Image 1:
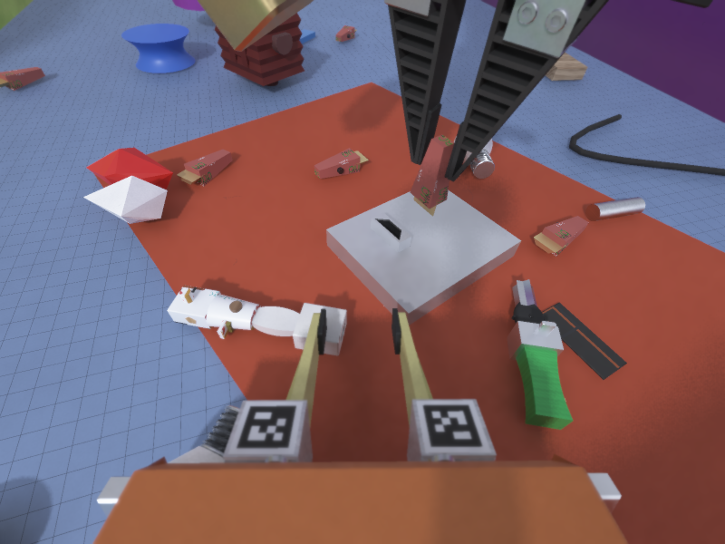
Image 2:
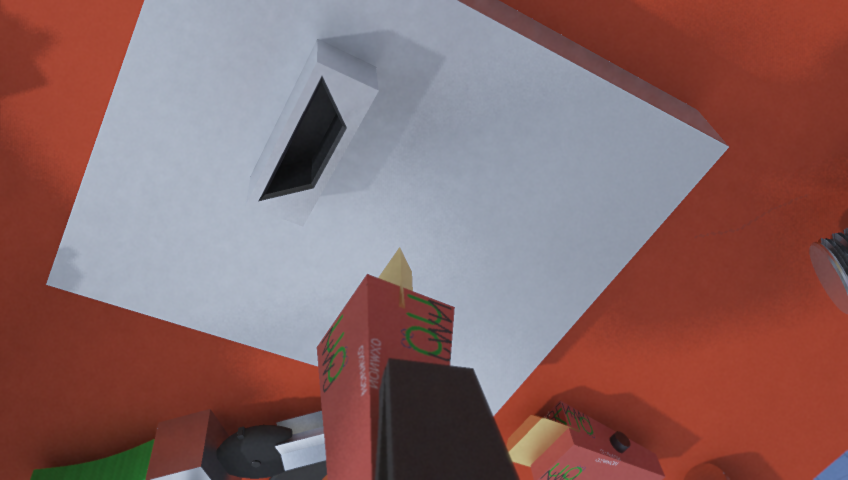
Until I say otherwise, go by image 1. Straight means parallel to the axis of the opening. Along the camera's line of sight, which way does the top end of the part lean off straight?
Toward the camera
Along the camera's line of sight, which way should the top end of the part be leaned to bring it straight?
Away from the camera
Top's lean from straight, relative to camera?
3.8° toward the camera.
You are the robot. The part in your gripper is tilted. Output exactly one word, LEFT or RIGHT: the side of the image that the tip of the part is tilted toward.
LEFT
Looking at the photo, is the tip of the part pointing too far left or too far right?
It's pointing too far left.
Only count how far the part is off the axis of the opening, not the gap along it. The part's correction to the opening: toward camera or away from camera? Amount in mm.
Toward camera, 5 mm.
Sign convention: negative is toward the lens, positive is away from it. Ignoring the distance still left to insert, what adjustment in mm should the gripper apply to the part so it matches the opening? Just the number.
-5
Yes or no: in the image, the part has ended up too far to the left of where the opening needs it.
No
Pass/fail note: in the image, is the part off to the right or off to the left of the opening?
Off to the right
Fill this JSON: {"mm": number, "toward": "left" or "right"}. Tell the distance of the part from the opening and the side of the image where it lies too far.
{"mm": 15, "toward": "right"}
